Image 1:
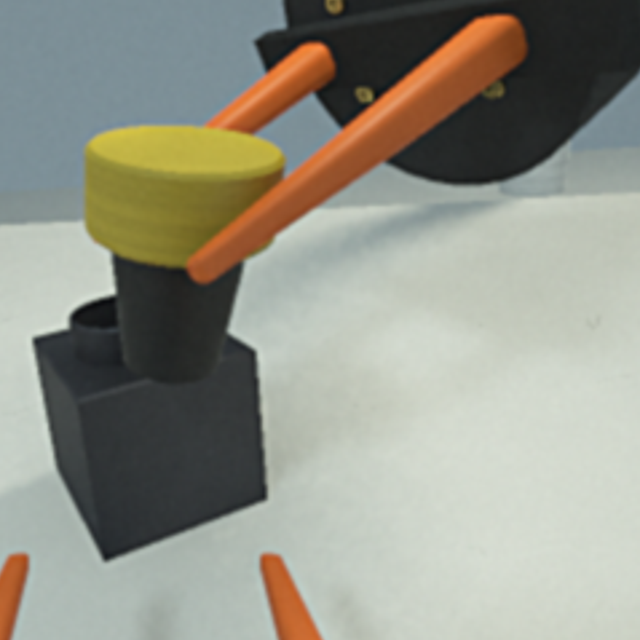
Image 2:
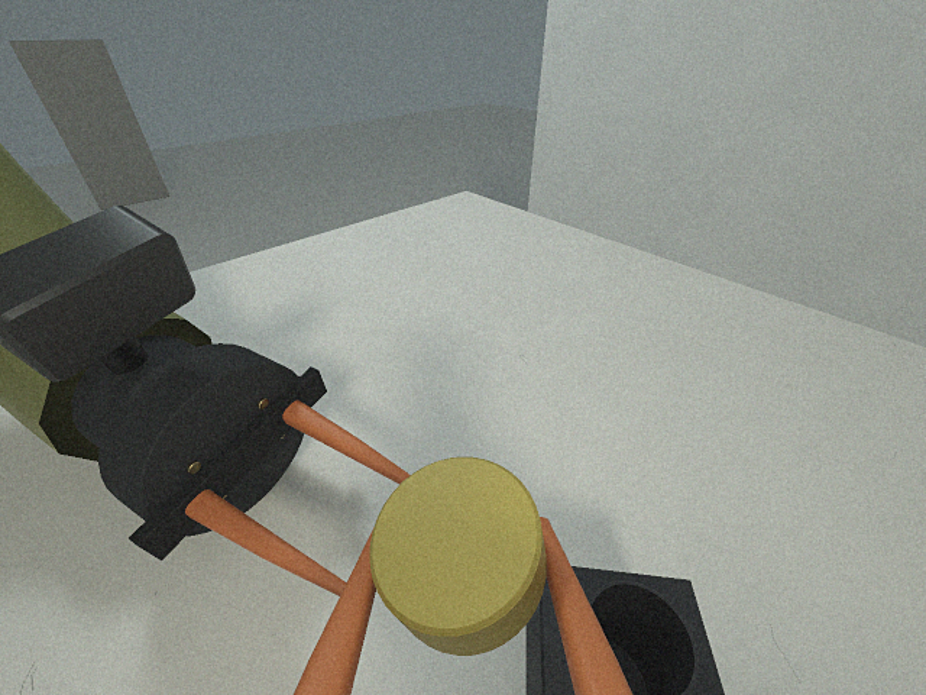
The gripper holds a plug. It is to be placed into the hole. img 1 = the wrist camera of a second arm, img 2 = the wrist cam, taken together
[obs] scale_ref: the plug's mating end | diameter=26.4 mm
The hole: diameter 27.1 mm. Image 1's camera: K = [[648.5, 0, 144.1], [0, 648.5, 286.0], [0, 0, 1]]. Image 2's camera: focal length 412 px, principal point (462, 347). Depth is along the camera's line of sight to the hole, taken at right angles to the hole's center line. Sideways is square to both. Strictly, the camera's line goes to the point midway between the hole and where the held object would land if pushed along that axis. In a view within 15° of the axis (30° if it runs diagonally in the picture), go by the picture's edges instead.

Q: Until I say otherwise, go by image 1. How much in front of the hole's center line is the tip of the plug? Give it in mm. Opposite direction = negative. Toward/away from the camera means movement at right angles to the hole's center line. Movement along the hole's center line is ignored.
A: 40.4
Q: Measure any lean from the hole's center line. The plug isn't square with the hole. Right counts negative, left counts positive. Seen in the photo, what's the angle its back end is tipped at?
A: -9°
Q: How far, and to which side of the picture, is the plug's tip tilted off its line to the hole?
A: 9° to the left
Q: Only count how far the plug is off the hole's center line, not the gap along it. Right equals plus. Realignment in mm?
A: -10.5 mm
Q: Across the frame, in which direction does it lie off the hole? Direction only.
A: right
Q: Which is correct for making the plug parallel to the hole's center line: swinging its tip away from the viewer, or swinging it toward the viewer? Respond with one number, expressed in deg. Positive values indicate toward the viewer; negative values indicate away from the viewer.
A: 9
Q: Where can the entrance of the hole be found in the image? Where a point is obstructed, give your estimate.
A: (121, 309)
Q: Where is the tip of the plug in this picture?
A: (171, 356)
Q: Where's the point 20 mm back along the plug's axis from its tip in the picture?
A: (176, 271)
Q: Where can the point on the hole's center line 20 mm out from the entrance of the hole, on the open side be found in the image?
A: (111, 239)
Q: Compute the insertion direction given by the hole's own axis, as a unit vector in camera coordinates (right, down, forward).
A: [0.12, 0.94, 0.30]
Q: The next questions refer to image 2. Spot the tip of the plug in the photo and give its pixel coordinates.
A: (487, 600)
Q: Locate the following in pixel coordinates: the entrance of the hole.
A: (639, 637)
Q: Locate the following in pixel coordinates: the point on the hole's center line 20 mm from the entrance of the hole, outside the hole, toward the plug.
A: (661, 607)
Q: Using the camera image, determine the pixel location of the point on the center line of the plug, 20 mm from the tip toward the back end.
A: (474, 574)
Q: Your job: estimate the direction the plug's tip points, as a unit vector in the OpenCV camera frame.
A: [0.20, 0.73, 0.66]
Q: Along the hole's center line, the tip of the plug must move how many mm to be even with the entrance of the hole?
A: 2.3 mm
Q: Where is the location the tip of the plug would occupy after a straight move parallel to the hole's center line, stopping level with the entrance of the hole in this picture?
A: (486, 604)
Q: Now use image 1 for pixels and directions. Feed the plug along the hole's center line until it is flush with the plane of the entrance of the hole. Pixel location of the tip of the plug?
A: (172, 366)
